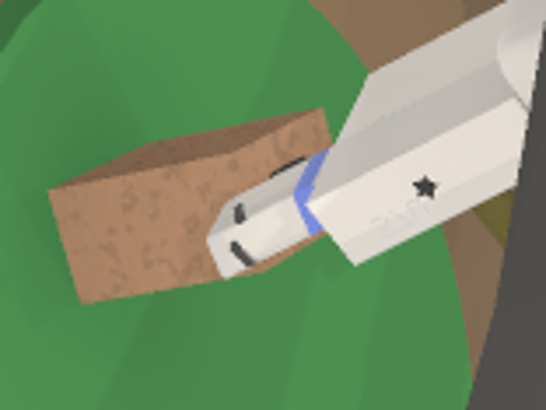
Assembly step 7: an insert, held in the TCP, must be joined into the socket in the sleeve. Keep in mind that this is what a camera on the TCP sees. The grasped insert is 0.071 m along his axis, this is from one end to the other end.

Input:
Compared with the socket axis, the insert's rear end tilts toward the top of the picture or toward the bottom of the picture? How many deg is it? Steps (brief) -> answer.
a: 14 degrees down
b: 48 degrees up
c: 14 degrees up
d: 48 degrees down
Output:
Tip at (227, 235)
20 mm back along its center line: (435, 128)
If it were straight, that would be at (454, 192)
The difference has a component of 66.8 px toward the top of the picture
At about 13.56 px/mm, that's 66.8 / 13.56 = 4.9 mm
Its rear end leans asin(4.9 / 20) = 14° that way, so its tip points toward the bottom of the picture
Answer: c
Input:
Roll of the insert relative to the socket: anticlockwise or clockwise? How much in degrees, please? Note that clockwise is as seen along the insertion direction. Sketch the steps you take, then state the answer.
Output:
Across its tip, its midline runs from (215, 219) to (240, 250)
Matched to the socket, that would run from (218, 216) to (237, 253)
So it's rolled about 20° anticlockwise
Answer: 20 degrees anticlockwise
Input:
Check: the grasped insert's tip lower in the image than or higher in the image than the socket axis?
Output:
lower
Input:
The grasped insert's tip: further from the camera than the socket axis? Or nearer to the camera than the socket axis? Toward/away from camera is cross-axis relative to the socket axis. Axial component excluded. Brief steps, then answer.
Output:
Tip at (227, 235), socket at (294, 186)
Gap along the axis ≈ 0.7 mm
Pushed straight in, it lands at (220, 236)
Its miss has a component of 81.3 px nearer to the camera
Scale that way ≈ 7.09 px/mm
Offset = 81.3 / 7.09 = 11.5 mm
Answer: nearer
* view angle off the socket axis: 58 degrees
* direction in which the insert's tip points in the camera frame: [-0.84, 0.44, 0.32]
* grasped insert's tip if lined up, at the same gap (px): (301, 185)
